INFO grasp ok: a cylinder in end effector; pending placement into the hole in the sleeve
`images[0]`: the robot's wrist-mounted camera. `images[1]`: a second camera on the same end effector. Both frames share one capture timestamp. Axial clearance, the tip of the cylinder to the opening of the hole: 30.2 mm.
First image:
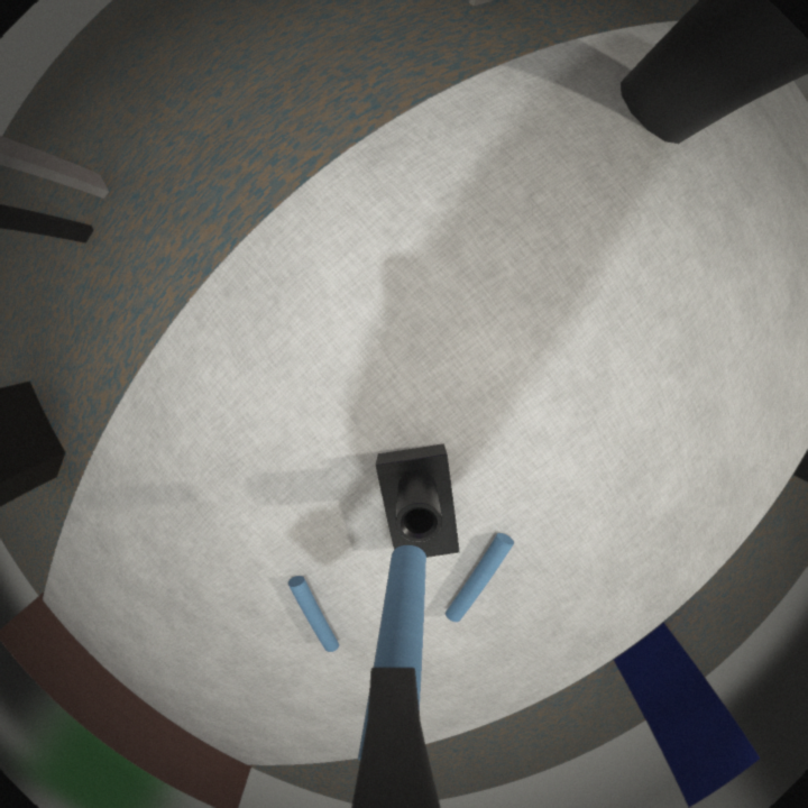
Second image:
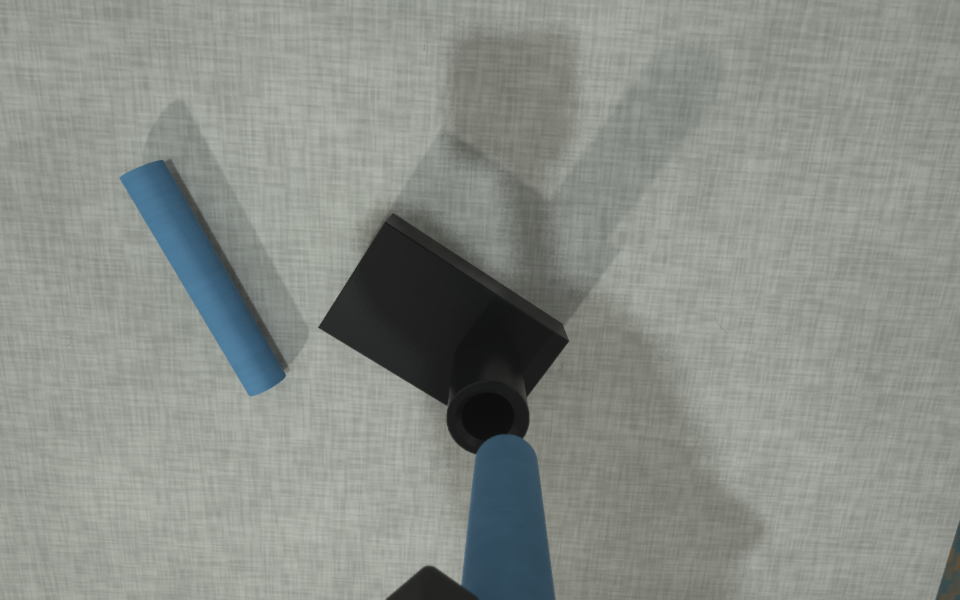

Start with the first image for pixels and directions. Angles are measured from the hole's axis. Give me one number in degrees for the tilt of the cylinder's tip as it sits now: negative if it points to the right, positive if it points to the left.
-4°

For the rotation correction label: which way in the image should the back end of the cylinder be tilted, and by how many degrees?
Right, 4°

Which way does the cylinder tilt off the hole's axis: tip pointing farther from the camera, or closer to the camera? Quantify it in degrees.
closer, 6 degrees

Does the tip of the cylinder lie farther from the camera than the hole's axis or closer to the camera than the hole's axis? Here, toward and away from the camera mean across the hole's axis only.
closer

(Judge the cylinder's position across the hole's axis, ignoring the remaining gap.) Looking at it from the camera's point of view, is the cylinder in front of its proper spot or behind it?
front
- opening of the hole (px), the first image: (418, 523)
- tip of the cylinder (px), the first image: (408, 557)
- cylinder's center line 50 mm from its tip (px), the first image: (398, 656)
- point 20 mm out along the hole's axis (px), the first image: (420, 545)
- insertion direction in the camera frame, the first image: [0.02, -0.20, 0.98]
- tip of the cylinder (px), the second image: (506, 464)
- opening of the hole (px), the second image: (488, 419)
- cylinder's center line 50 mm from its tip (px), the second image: (507, 592)
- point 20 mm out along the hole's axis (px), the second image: (489, 455)
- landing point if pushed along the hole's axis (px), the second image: (501, 408)
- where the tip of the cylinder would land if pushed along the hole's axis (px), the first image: (408, 522)

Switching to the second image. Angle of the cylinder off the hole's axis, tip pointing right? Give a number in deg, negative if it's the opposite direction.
2
